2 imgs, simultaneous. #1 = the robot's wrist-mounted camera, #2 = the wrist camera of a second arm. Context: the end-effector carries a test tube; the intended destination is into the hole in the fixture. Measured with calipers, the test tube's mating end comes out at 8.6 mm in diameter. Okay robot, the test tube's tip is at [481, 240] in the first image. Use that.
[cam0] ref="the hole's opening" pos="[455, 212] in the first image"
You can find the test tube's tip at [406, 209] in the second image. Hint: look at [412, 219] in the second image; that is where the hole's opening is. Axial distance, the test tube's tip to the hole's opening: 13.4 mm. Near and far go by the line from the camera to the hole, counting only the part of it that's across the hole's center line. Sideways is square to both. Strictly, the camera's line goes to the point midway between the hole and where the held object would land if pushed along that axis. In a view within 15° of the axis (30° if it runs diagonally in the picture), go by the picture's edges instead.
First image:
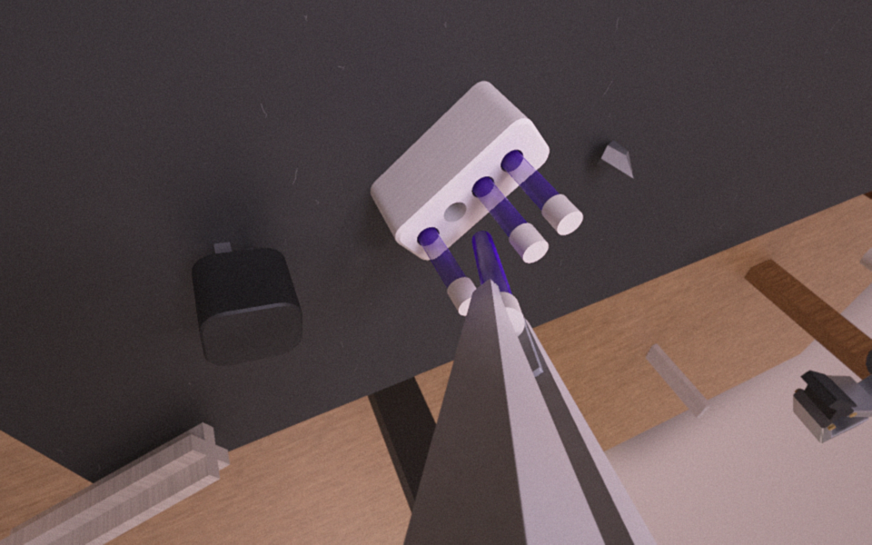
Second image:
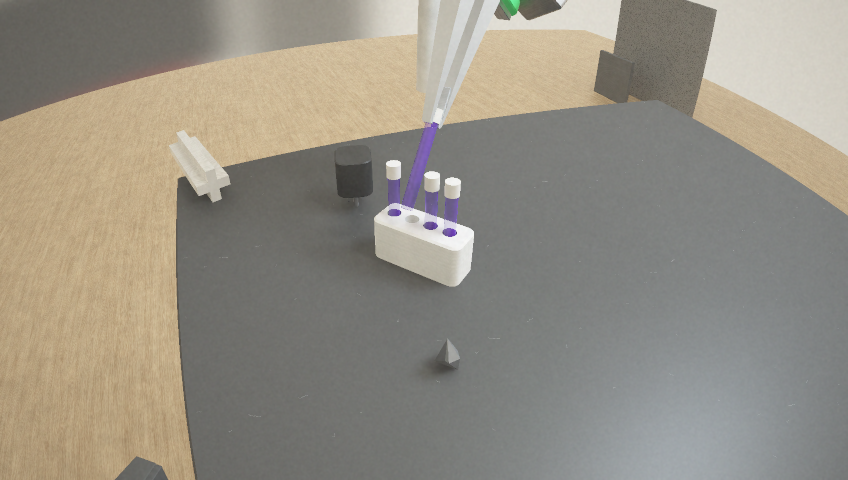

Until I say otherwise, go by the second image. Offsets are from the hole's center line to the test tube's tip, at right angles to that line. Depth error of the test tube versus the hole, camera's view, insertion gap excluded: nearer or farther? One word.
nearer
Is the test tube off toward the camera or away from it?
toward
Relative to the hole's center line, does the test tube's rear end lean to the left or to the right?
Right
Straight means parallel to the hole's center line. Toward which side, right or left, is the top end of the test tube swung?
right
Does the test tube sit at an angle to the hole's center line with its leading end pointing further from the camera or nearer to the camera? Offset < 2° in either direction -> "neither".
Nearer
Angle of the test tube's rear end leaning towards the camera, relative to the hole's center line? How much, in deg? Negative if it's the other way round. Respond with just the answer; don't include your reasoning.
-30.9
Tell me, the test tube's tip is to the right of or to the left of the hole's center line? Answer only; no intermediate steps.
Left
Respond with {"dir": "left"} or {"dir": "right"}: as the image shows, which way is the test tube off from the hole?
{"dir": "left"}
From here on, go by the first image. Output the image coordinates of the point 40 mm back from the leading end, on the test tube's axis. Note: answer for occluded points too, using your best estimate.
[492, 277]
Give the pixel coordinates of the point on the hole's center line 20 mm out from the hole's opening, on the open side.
[477, 243]
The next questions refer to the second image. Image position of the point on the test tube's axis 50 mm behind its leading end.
[426, 140]
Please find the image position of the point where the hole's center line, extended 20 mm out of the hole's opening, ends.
[412, 195]
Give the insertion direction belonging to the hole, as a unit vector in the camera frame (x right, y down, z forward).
[-0.02, 0.80, 0.60]
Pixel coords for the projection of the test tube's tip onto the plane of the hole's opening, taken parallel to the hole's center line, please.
[406, 225]
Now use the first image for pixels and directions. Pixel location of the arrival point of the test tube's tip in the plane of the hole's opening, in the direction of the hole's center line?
[467, 220]
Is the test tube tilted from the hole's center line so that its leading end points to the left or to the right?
Right
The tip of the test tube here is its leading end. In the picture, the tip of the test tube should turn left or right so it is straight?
left
